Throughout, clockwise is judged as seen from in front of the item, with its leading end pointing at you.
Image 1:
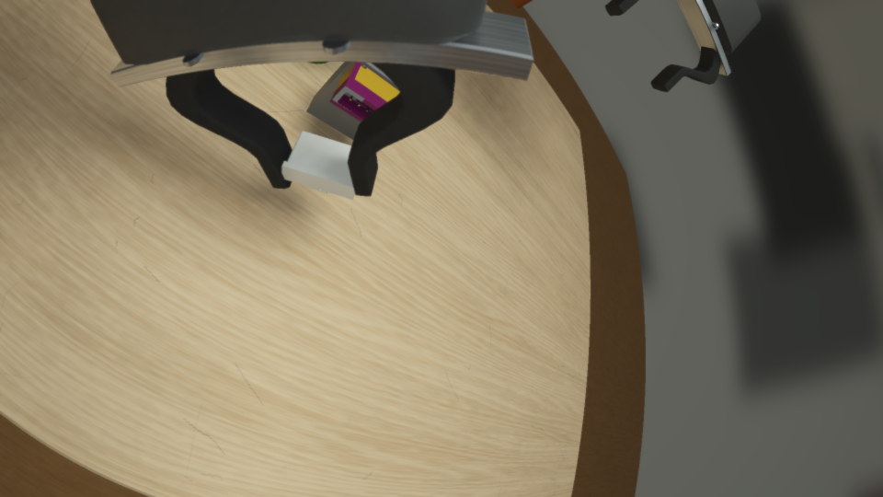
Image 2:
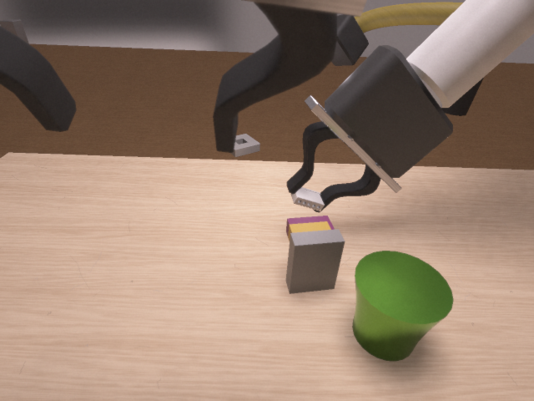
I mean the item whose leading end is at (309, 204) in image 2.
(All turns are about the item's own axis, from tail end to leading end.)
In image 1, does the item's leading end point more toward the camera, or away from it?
Away
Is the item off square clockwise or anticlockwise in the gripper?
Anticlockwise
